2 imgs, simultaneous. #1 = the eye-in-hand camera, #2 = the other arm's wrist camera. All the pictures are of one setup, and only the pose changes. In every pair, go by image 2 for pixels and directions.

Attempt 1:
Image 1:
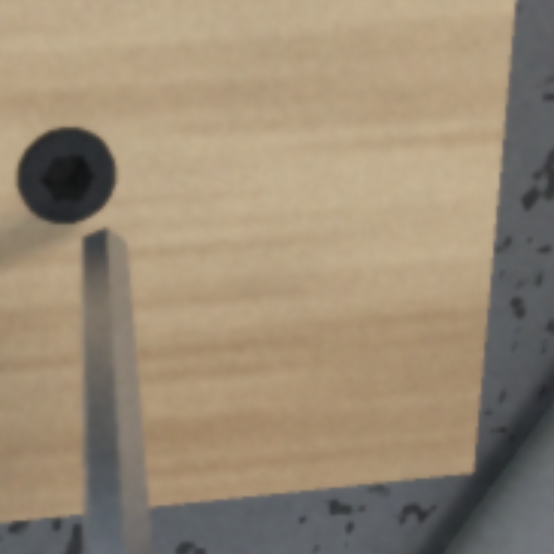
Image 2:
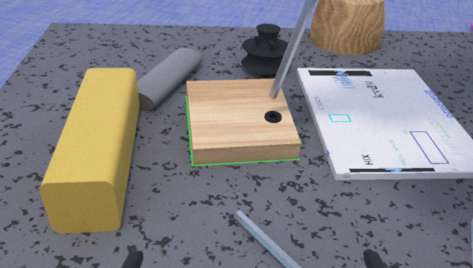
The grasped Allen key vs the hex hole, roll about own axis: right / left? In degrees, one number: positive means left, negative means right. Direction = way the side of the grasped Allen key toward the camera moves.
-23

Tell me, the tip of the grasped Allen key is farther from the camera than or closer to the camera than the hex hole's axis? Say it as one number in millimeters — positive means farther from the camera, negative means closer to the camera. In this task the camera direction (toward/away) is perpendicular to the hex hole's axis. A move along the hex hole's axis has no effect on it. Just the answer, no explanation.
3.3
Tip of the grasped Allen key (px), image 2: (272, 96)
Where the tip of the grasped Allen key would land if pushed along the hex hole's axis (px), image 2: (270, 112)

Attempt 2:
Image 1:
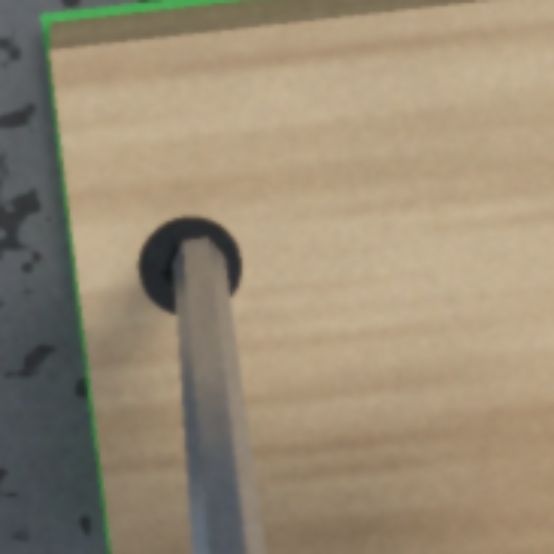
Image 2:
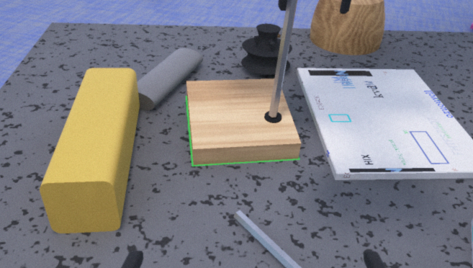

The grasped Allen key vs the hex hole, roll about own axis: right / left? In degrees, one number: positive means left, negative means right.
-2

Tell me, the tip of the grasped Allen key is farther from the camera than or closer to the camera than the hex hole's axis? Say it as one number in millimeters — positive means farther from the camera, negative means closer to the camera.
-2.2

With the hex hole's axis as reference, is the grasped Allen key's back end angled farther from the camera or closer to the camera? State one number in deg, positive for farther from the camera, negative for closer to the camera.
0
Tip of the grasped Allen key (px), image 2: (272, 115)
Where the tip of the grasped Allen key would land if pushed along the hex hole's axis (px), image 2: (272, 117)

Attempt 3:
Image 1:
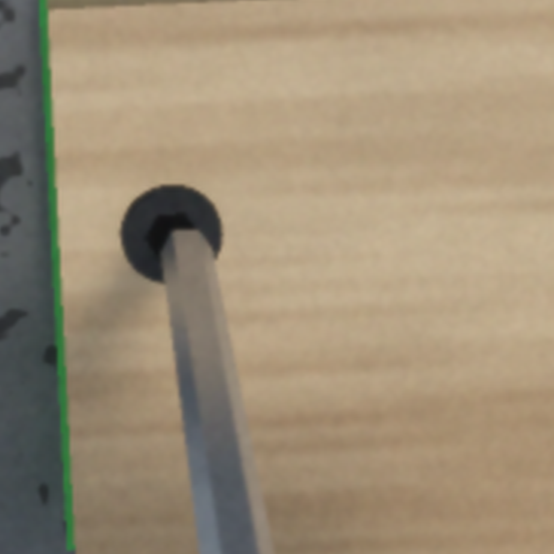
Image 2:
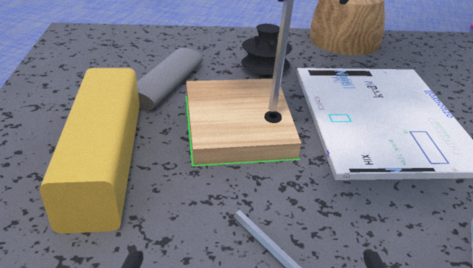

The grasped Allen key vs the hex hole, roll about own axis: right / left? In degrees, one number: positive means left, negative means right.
-1

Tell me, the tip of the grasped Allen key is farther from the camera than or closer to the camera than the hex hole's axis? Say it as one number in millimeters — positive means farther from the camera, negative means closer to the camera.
-0.6

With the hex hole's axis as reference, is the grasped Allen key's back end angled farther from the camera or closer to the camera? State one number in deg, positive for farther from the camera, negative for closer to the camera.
1
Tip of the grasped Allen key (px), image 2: (272, 109)
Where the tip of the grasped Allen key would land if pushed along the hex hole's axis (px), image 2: (271, 116)
